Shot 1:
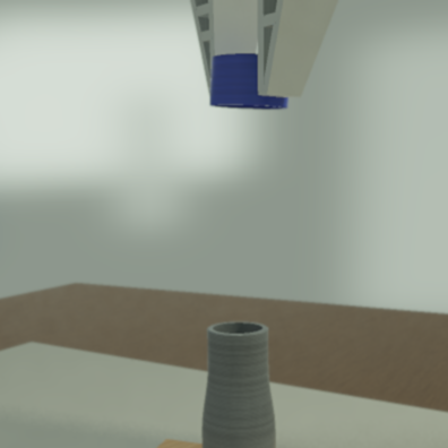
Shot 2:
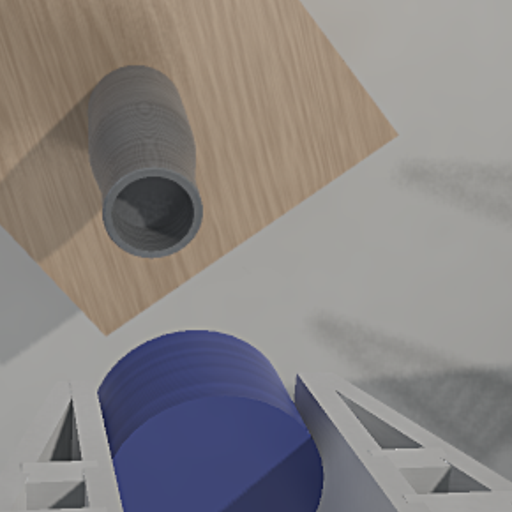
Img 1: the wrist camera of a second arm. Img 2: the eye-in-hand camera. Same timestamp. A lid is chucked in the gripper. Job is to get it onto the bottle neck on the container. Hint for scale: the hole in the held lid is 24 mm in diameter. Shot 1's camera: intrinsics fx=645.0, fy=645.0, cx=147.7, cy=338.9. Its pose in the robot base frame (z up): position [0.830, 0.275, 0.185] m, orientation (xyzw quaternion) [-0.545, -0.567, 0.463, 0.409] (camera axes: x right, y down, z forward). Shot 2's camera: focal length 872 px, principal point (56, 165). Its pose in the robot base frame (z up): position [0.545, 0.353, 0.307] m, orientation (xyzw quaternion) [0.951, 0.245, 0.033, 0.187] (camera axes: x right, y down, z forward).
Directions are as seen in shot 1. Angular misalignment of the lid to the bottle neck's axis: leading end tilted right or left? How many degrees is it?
Left, 5°
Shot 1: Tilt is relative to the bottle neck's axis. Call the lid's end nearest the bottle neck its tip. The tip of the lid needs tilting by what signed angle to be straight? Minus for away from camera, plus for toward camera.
+3°
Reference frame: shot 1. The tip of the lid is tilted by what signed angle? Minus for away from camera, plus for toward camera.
-3°
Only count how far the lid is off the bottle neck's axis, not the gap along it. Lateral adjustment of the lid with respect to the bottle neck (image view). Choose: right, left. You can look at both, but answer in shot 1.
Left
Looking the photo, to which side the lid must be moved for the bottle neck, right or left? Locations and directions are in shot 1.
Left
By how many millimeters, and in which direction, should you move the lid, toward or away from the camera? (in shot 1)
3.8 mm toward the camera
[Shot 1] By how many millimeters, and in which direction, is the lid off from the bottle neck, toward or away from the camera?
3.8 mm away from the camera
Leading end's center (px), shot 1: (248, 107)
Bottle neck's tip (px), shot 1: (237, 327)
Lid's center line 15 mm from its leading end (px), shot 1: (251, 60)
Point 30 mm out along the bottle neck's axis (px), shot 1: (236, 245)
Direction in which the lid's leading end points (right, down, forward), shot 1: [-0.04, 0.96, 0.29]
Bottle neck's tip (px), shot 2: (152, 214)
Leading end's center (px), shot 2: (188, 415)
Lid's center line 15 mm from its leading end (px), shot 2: (213, 489)
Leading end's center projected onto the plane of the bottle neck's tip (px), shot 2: (149, 191)
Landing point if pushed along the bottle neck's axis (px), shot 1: (248, 325)
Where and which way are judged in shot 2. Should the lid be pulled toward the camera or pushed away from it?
pushed
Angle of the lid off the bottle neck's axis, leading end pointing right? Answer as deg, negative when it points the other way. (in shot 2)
-5
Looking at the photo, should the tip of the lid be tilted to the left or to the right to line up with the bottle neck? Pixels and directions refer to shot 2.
To the right.
